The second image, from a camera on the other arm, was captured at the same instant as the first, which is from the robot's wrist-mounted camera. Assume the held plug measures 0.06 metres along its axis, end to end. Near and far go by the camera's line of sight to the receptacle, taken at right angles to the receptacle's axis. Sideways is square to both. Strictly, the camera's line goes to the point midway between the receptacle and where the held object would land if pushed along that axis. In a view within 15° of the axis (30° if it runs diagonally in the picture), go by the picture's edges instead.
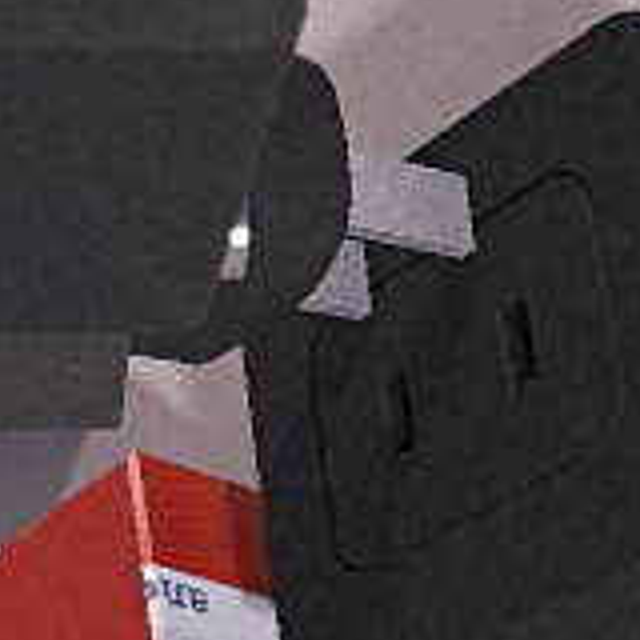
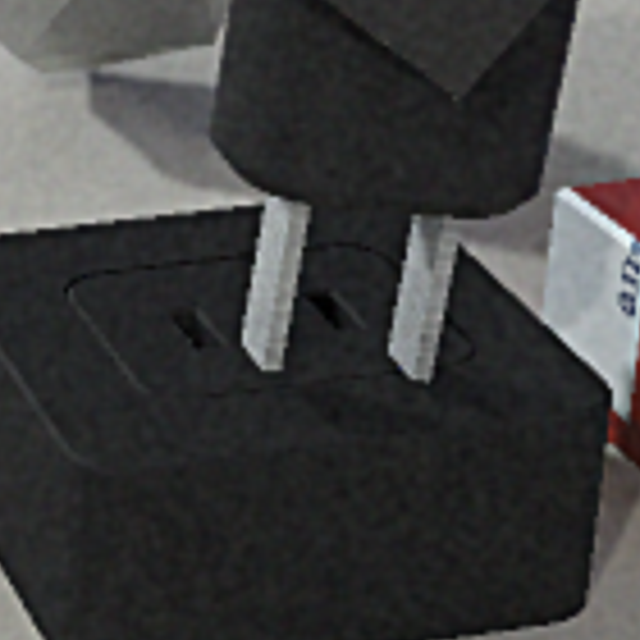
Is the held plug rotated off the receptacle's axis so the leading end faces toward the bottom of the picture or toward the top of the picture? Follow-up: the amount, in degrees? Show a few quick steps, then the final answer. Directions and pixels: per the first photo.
Leading end at (414, 250)
10 mm back along its center line: (318, 231)
If it were straight, that would be at (329, 212)
The difference has a component of 21.6 px toward the bottom of the picture
At about 13.15 px/mm, that's 21.6 / 13.15 = 1.6 mm
Its rear end leans asin(1.6 / 10) = 9° that way, so its leading end points toward the top of the picture
=> up, 9°
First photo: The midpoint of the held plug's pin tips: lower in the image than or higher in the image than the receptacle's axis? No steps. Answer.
higher
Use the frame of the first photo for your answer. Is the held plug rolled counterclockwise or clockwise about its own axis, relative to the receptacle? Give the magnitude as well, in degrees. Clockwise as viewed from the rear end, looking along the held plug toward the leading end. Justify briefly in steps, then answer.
Across its leading end, its midline runs from (409, 214) to (418, 286)
Matched to the receptacle, that would run from (406, 217) to (421, 284)
So it's rolled about 7° clockwise
=> clockwise, 7°
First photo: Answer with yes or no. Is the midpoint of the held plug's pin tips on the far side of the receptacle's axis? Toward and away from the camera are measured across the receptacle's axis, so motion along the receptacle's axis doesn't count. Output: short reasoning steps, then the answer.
The first photo: leading end at (414, 250), receptacle at (455, 377)
The second photo: leading end at (334, 365), receptacle at (266, 318)
Let g be the gap along the axis, d the offset away from the first photo's camera, and s the offset downward in the first photo
s ≈ -7.8 mm
In the first photo it looks 7.1 mm out along the axis: 0.71 g + 0.7 d + 0.02 s = 7.1
In the second photo it looks -3.5 mm out along the axis: 0.89 g - 0.16 d + 0.42 s = -3.5
Solving: g = 1.4 mm, d = 9.0 mm
=> yes
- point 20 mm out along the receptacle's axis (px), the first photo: (277, 304)
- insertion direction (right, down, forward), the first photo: [0.77, 0.15, 0.62]
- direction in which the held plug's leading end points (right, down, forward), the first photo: [0.84, 0.02, 0.54]
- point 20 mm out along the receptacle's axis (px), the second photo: (280, 103)
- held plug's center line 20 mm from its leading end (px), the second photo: (377, 133)
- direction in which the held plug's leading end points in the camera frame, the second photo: [-0.11, 0.94, 0.32]
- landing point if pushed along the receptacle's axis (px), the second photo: (332, 379)
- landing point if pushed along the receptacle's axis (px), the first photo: (425, 255)
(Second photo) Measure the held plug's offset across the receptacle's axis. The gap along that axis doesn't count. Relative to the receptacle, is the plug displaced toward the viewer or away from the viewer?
Toward the viewer
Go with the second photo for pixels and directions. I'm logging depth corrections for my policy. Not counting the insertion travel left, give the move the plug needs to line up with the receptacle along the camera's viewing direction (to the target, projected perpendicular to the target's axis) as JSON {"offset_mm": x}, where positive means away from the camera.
{"offset_mm": 10.4}
